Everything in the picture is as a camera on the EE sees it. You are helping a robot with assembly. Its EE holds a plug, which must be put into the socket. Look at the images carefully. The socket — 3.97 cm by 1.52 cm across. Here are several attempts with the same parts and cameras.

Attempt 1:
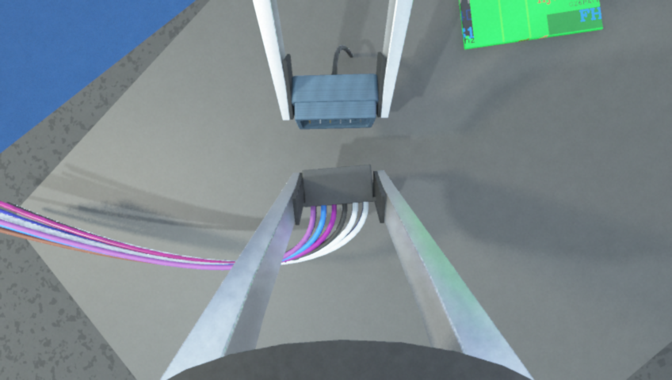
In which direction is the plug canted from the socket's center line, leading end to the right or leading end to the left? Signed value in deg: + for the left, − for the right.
3.5

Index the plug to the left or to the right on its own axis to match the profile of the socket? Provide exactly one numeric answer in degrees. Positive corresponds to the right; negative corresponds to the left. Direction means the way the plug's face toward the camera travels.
0.9

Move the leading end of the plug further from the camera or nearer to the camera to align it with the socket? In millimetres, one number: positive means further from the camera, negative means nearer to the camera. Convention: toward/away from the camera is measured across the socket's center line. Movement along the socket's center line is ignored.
-2.2
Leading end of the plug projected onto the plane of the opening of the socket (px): [335, 125]
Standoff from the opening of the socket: 26.3 mm

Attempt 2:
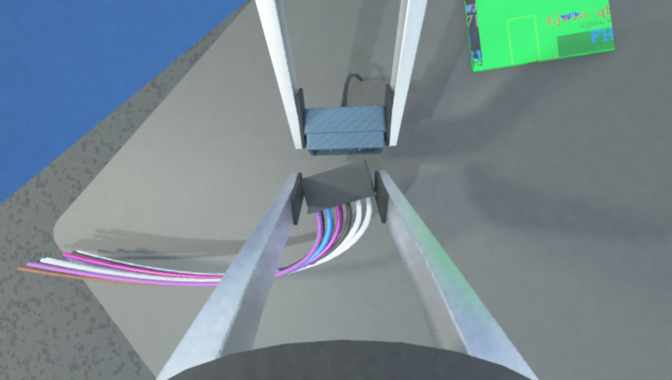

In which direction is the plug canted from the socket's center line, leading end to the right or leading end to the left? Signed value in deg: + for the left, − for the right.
14.8

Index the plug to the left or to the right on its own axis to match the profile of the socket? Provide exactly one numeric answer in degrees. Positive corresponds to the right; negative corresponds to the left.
7.1
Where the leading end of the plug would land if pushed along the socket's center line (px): [333, 149]
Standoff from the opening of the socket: 11.9 mm

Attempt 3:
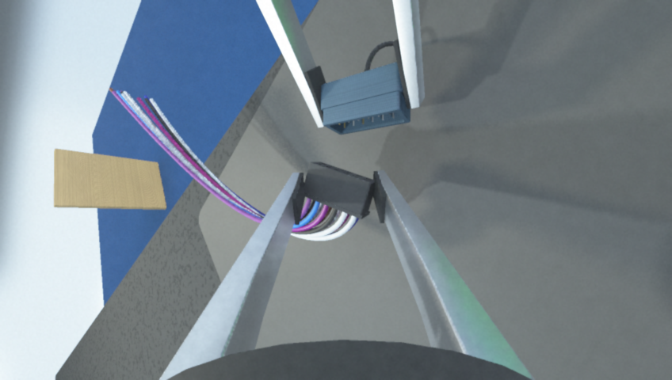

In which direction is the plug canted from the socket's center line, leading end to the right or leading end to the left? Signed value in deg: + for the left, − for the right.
-15.7

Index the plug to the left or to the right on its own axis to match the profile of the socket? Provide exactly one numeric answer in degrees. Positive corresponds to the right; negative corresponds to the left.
-9.1

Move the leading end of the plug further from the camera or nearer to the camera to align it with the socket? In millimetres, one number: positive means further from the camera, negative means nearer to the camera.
-7.8
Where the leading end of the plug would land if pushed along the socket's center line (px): [344, 128]
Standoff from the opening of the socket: 25.3 mm

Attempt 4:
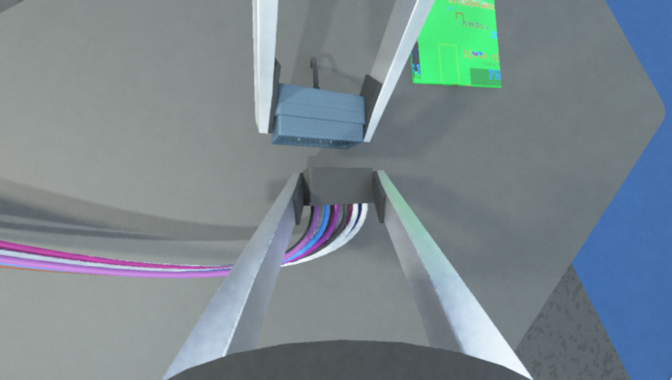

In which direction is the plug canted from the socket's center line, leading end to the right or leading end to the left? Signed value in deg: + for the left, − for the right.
1.1

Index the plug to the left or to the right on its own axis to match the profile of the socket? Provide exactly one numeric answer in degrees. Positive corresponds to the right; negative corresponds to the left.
2.0
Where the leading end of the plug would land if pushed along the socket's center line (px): [337, 149]
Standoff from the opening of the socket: 11.8 mm

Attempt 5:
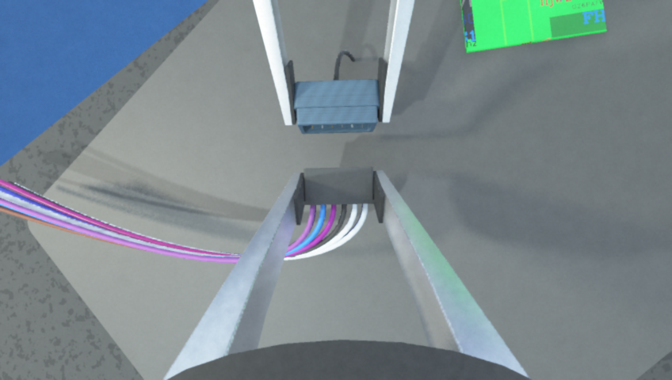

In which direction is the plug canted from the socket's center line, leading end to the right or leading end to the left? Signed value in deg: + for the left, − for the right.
0.0

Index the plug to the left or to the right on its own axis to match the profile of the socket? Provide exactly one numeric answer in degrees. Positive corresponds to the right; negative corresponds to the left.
0.0

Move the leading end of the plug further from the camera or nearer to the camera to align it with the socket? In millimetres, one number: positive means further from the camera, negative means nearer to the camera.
0.0
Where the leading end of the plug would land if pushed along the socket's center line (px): [337, 128]
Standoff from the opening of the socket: 24.1 mm

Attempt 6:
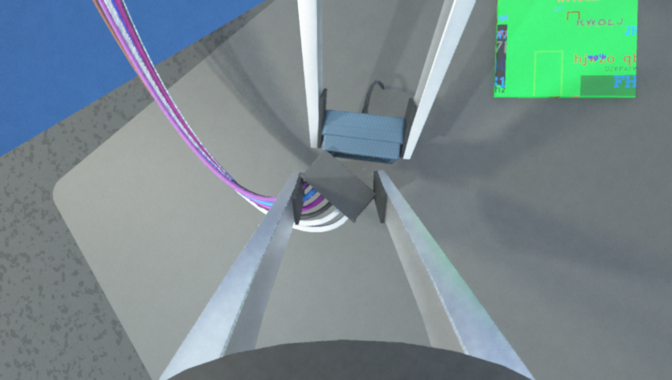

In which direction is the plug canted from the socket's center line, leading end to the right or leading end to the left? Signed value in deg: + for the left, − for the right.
-33.9

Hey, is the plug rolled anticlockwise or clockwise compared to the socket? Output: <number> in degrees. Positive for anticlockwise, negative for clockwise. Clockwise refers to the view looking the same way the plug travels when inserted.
-0.7
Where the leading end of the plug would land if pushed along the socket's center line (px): [352, 154]
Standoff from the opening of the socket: 11.0 mm

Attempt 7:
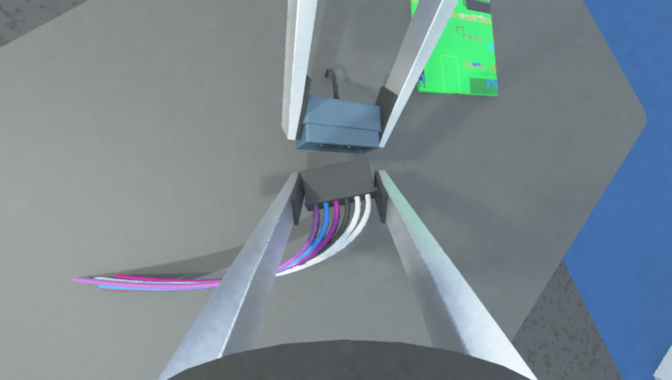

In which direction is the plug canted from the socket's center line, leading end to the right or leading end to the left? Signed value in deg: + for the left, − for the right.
9.9

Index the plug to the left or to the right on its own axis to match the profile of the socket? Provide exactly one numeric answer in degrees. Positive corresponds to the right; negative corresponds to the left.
26.3
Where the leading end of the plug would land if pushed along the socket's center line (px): [334, 150]
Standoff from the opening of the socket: 11.1 mm

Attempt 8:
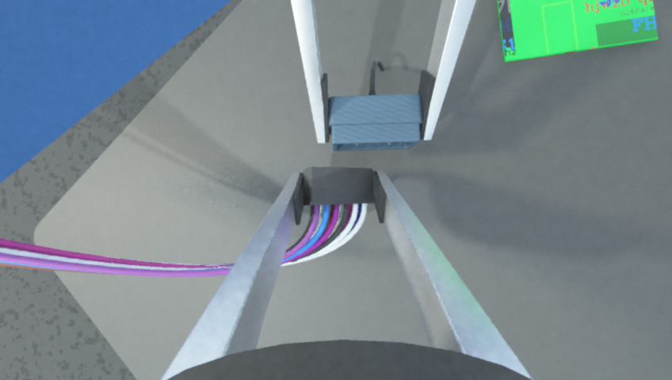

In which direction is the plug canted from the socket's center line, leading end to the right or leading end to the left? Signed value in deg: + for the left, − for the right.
0.6

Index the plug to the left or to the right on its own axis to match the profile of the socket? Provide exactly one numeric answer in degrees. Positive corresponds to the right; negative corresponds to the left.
-23.8
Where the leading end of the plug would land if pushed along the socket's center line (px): [337, 151]
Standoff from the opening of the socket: 10.4 mm
